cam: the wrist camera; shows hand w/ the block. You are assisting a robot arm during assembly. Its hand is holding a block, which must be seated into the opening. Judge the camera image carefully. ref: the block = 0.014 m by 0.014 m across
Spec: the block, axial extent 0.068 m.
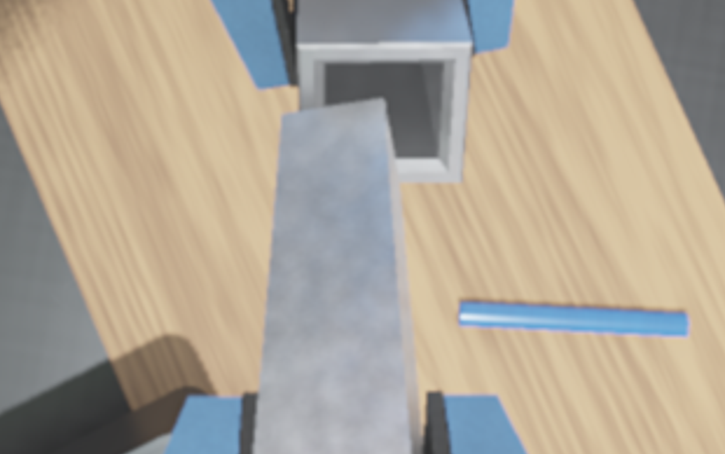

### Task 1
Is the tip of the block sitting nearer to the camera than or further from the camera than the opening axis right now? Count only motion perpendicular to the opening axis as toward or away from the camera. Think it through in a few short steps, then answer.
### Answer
Leading end at (341, 147), opening at (383, 117)
Gap along the axis ≈ 2.4 mm
Pushed straight in, it lands at (340, 136)
Its miss has a component of 16.0 px further from the camera
Scale that way ≈ 5.86 px/mm
Offset = 16.0 / 5.86 = 2.7 mm
Final answer: further
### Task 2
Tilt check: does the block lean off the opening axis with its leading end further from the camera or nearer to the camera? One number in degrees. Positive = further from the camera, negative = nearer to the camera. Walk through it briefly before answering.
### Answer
If it were straight, the block would be seen about 37° from end-on
It's seen about 35° from end-on
Its tail end leans 37 - 35 = 2° nearer to the camera, so its leading end points further from the camera
Final answer: +2
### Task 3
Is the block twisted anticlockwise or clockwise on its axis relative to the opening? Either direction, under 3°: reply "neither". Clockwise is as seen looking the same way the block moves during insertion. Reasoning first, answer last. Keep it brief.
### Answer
Across its leading end, its midline runs from (291, 154) to (391, 139)
Matched to the opening, that would run from (290, 147) to (392, 147)
So it's rolled about 10° anticlockwise
Final answer: anticlockwise
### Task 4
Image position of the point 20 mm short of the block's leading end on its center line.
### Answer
(342, 241)
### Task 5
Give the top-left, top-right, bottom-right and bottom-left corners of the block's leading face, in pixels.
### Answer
(281, 112), (383, 96), (399, 180), (301, 194)
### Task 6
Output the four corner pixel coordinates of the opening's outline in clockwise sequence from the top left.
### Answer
(323, 68), (445, 67), (439, 164), (324, 165)
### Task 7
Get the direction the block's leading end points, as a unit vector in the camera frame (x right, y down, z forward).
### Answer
[0.03, -0.44, 0.90]
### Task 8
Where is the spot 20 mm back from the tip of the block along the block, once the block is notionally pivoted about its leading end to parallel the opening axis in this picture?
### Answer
(345, 246)
